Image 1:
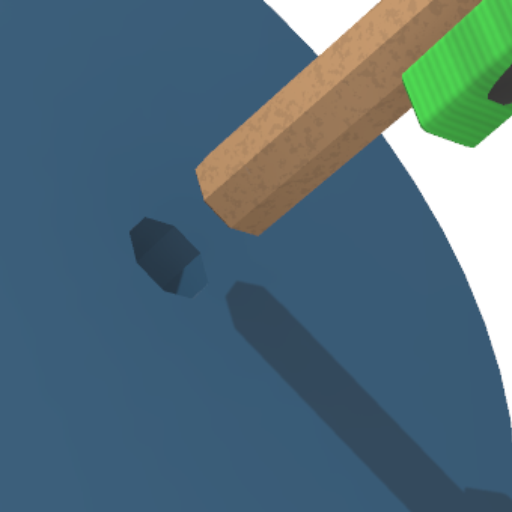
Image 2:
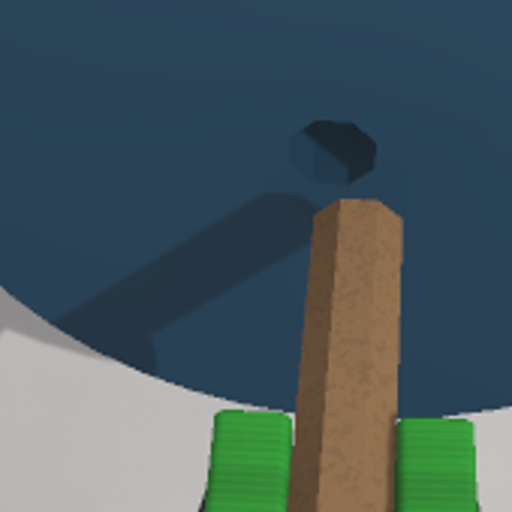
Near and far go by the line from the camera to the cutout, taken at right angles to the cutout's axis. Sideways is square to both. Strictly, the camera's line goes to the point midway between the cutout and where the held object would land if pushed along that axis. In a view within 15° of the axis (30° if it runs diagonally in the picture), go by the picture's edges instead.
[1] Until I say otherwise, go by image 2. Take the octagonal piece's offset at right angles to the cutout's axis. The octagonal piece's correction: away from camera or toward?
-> Toward the camera.
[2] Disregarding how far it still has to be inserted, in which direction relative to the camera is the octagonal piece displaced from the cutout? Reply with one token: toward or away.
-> away
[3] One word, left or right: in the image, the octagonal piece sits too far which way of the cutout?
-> right
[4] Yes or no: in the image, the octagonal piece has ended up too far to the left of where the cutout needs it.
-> No
